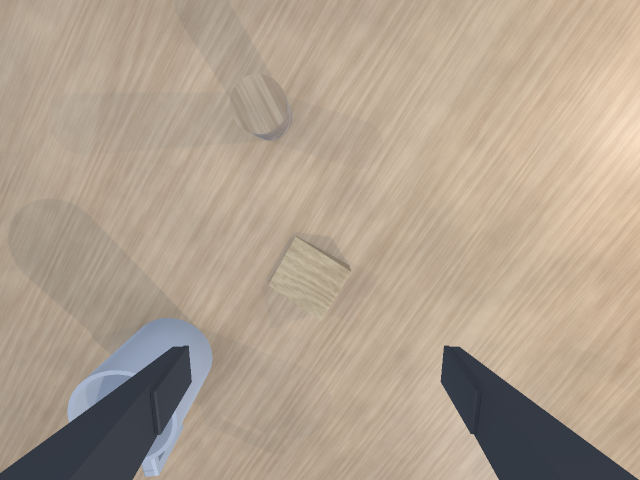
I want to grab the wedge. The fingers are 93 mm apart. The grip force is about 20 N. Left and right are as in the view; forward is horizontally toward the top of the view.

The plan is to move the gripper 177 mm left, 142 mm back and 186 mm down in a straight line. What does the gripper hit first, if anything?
The mug
